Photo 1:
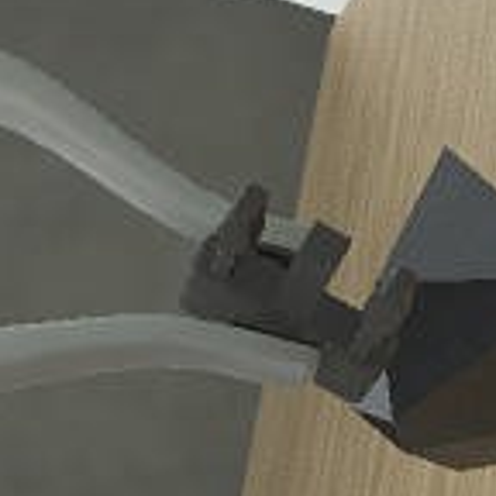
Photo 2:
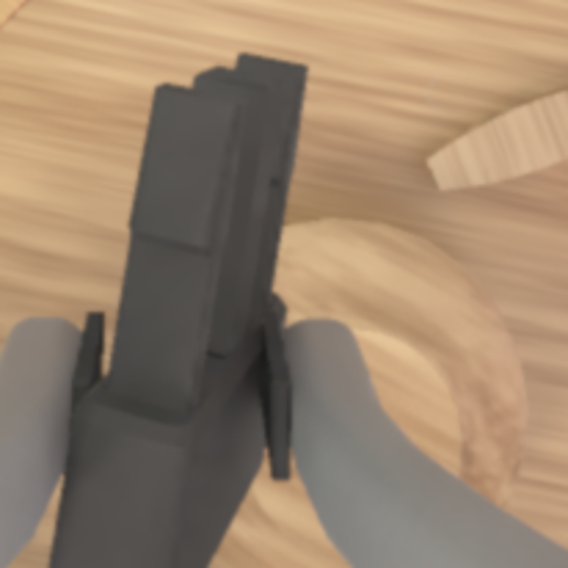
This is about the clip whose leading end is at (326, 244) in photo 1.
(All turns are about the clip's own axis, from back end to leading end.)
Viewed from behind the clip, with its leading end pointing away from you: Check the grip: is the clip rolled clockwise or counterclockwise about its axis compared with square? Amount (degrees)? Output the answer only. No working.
counterclockwise, 16.0°
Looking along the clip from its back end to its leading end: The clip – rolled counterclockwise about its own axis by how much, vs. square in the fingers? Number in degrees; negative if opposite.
16.0
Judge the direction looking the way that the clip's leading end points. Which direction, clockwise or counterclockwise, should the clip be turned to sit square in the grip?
clockwise
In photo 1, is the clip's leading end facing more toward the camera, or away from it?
toward
